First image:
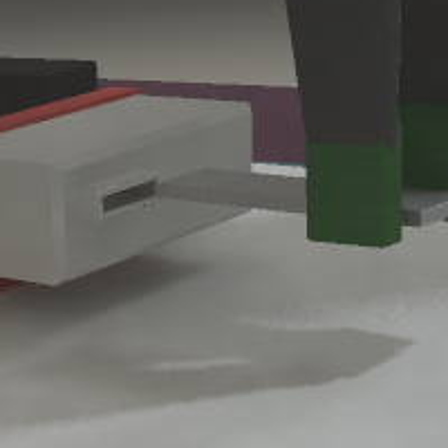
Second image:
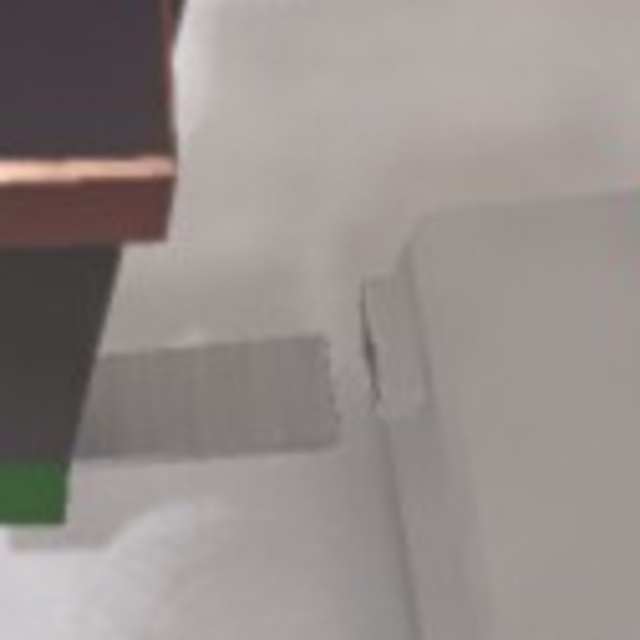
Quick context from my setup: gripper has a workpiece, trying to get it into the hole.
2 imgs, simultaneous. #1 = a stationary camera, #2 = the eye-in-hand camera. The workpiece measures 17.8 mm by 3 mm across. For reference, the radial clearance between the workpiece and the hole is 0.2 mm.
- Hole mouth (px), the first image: (130, 196)
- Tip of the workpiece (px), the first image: (180, 182)
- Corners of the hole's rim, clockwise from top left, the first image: (102, 197), (156, 178), (156, 195), (102, 213)
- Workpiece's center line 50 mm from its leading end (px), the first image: (401, 205)
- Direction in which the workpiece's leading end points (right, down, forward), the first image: [-0.70, -0.18, 0.69]
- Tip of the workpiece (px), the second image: (330, 390)
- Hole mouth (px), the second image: (369, 350)
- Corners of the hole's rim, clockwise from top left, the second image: (364, 292), (380, 394), (374, 408), (358, 307)
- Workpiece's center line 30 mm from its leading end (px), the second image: (129, 409)
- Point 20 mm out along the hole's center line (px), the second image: (237, 362)
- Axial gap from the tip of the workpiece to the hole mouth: 7.2 mm
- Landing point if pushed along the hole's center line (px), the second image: (379, 385)
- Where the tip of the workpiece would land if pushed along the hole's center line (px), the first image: (152, 179)
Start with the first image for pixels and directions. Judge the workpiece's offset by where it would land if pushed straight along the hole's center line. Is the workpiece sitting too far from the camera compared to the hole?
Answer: Yes
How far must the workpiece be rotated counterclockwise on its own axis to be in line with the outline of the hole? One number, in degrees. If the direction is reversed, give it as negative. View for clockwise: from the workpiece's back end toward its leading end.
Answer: 1.7
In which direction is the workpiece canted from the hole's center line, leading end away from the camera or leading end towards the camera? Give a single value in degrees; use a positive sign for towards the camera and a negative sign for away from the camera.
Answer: 0.0
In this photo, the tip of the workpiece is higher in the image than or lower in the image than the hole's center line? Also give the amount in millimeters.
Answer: Higher, 3.9 mm
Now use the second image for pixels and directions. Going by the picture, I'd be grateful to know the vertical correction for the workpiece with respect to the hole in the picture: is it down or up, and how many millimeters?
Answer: Up, 5.3 mm
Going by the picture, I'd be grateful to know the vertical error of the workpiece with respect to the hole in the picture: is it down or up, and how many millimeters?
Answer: Down, 5.3 mm
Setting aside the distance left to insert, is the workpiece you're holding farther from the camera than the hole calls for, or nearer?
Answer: Nearer
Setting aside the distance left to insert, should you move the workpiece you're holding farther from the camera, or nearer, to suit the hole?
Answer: Farther
